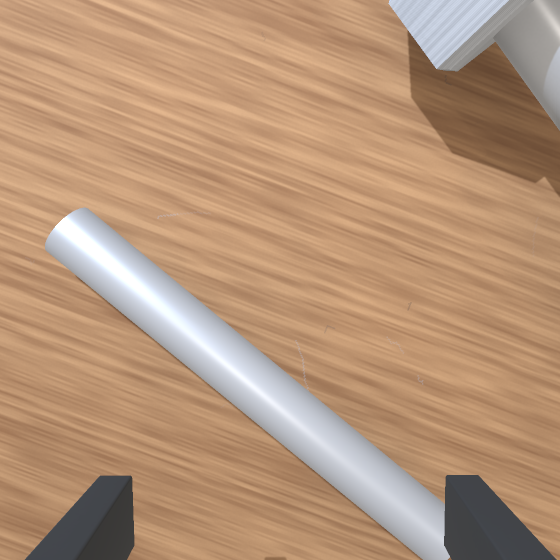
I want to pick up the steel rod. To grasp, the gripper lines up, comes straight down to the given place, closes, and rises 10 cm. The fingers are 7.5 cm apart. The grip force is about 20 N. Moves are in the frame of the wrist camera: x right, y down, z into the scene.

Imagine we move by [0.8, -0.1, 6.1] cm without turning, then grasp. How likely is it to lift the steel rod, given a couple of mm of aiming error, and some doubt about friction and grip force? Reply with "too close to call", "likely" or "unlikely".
unlikely
